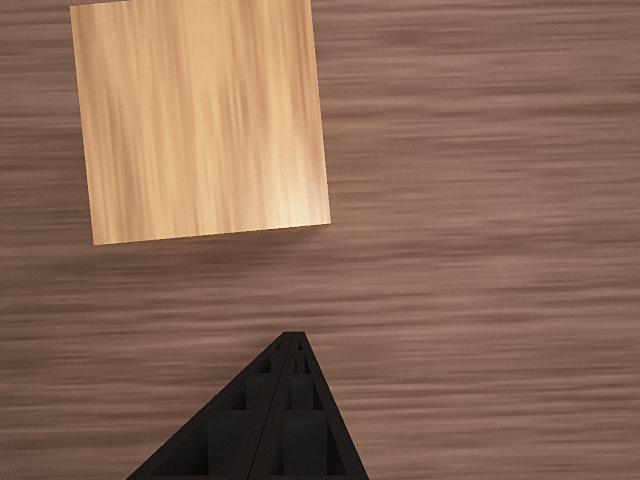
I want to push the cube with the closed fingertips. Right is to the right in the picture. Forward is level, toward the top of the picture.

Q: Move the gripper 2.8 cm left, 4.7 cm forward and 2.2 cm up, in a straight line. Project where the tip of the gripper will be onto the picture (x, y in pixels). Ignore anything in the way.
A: [192, 214]

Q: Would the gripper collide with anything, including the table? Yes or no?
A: Yes

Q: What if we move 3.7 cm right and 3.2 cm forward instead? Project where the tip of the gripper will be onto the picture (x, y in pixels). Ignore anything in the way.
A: [397, 260]

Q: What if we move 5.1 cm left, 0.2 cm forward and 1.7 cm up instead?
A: [127, 359]
